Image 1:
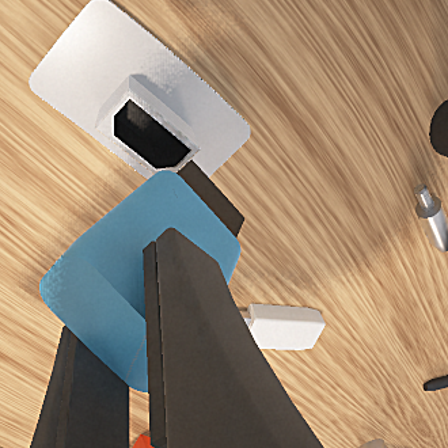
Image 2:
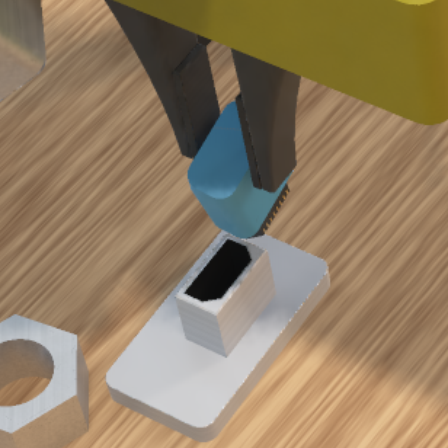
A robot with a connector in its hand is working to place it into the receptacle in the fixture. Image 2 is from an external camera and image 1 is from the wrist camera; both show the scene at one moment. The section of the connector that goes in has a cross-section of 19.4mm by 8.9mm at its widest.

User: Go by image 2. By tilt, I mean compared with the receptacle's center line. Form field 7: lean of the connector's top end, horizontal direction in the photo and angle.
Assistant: Left, 6°
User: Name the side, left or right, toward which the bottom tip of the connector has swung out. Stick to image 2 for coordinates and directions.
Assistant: right
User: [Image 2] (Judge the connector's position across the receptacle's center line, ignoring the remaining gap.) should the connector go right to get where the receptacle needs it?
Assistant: no
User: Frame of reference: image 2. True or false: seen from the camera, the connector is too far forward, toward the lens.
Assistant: False
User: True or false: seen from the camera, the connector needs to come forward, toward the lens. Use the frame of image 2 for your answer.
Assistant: True
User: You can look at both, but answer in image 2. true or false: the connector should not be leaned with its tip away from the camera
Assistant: true
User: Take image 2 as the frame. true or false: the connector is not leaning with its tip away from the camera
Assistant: false
